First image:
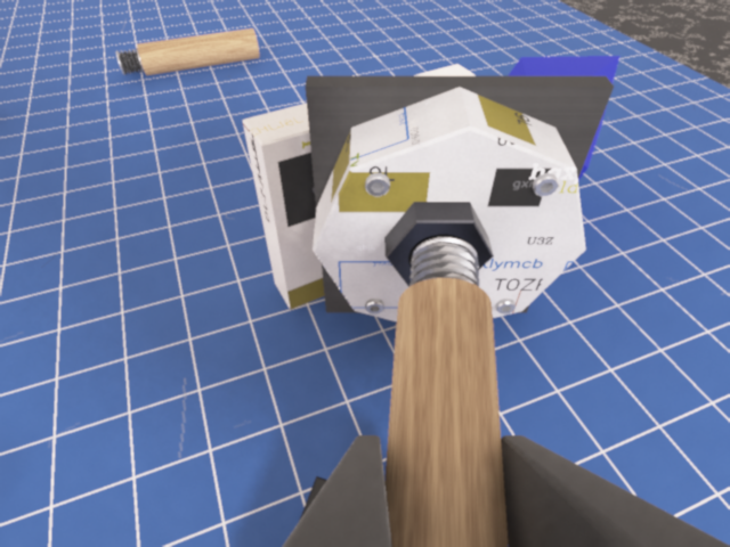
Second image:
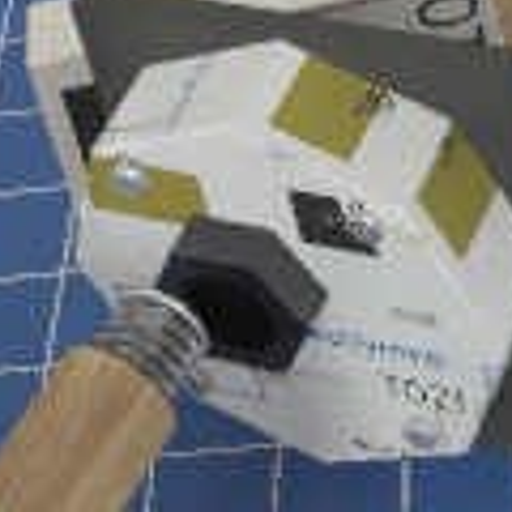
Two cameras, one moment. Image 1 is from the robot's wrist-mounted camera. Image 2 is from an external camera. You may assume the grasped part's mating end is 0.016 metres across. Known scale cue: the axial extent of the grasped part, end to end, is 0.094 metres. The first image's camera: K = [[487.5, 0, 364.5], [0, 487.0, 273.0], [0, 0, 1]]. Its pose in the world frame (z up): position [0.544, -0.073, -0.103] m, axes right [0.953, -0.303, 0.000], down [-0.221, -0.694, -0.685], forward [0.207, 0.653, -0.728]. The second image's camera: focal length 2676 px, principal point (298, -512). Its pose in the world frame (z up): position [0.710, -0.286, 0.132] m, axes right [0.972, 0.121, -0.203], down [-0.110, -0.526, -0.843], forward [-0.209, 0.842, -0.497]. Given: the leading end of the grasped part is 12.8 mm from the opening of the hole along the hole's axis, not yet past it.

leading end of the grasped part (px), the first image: (444, 258)
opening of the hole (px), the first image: (439, 257)
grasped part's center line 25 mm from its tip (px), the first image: (444, 348)
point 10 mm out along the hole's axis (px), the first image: (443, 284)
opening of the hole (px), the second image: (228, 313)
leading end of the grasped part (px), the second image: (167, 318)
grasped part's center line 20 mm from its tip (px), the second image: (100, 421)
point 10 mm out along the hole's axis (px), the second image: (201, 361)
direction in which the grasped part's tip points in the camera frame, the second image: [0.49, -0.58, 0.65]
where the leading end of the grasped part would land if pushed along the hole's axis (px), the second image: (203, 258)
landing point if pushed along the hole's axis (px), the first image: (438, 223)
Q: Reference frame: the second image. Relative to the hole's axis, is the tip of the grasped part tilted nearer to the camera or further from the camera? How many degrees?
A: nearer, 6.6°
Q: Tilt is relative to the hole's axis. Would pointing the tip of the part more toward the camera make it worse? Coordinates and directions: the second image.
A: Yes
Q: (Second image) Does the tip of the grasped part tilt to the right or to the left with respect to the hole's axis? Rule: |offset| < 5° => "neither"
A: neither
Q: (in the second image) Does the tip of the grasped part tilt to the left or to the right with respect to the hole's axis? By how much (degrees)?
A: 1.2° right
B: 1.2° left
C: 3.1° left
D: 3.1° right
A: D
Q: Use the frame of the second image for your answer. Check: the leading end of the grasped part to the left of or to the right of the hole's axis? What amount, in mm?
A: left, 8.0 mm
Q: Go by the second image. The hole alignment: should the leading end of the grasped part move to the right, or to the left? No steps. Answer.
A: right
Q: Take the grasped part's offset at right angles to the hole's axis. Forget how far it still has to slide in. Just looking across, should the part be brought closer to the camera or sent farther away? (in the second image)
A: farther away
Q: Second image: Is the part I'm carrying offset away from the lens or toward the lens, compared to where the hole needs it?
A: It's offset toward the lens.
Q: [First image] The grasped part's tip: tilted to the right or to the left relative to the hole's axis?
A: right
